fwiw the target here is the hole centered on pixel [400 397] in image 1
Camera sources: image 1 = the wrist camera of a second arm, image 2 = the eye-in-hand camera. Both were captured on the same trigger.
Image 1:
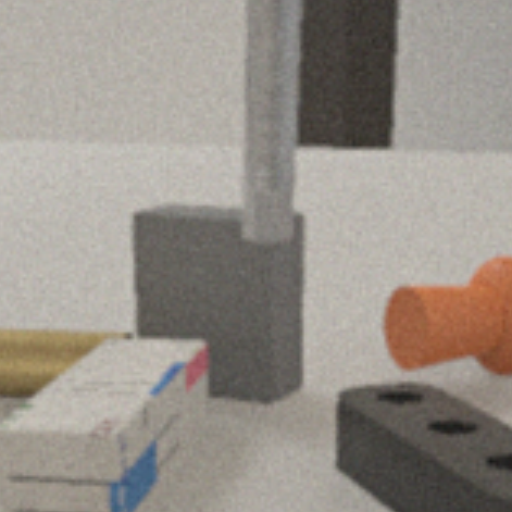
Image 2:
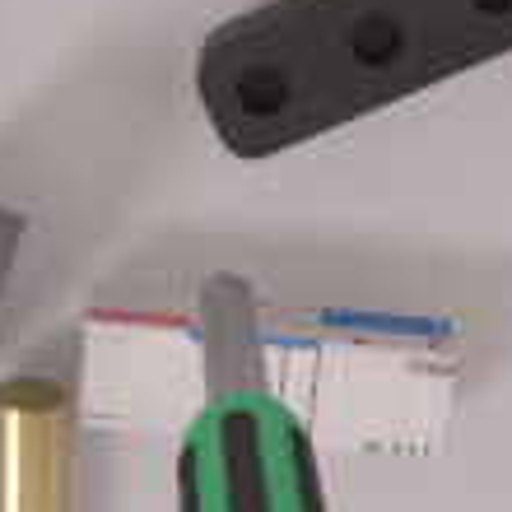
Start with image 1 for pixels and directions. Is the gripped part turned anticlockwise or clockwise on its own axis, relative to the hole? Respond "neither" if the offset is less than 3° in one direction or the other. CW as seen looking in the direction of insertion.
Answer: Clockwise
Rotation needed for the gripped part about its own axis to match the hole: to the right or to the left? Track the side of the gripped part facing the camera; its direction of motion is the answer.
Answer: Right
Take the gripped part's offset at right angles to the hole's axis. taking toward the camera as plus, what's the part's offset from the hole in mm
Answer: -7.0 mm
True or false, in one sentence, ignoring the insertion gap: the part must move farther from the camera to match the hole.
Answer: False, it must not move farther from the camera.
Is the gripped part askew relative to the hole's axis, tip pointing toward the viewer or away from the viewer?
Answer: Away
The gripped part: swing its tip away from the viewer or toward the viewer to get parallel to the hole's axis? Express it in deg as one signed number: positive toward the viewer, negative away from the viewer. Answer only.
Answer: 4
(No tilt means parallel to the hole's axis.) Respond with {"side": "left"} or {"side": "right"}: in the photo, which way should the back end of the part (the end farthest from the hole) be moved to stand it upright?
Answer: {"side": "left"}
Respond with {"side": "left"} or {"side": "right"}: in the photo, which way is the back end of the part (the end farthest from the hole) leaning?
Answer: {"side": "right"}
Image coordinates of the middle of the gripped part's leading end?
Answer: (267, 239)
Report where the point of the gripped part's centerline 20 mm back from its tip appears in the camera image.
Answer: (270, 129)
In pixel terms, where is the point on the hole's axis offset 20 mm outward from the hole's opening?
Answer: (405, 293)
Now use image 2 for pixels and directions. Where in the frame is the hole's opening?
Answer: (262, 90)
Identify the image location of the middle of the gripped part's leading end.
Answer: (225, 295)
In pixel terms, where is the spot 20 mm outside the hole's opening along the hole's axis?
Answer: (263, 123)
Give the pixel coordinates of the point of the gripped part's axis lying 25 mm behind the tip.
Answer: (232, 351)
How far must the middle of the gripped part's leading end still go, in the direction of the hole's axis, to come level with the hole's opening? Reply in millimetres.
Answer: 28.9 mm
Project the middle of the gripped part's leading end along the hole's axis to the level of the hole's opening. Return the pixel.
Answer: (228, 236)
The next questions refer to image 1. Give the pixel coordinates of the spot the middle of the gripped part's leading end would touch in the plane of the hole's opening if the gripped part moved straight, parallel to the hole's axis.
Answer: (266, 386)
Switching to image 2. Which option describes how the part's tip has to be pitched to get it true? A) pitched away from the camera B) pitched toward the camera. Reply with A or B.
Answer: B
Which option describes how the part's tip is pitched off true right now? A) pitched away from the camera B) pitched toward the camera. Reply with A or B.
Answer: A
